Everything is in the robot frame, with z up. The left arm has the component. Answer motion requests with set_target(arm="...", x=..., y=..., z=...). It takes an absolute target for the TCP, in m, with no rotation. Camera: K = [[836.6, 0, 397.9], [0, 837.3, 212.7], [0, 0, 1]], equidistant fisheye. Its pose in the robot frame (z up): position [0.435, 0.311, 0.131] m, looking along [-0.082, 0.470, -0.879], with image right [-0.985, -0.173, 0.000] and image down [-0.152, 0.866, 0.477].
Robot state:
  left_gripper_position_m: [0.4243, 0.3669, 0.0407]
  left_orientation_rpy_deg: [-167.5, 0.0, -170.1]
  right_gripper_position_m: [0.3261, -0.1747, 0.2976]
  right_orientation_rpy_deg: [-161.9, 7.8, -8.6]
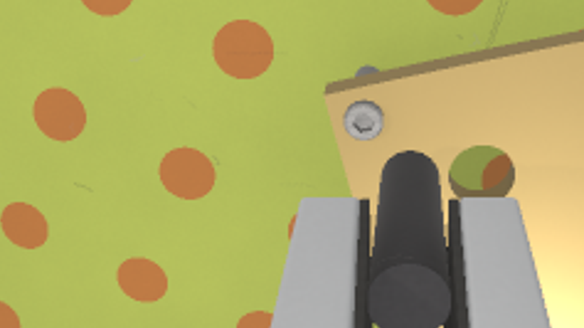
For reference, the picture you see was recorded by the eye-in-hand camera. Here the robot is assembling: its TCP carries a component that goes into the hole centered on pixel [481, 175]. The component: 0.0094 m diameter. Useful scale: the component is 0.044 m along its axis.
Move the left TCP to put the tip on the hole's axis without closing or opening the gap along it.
set_target(arm="left", x=0.4113, y=0.3688, z=0.0407)
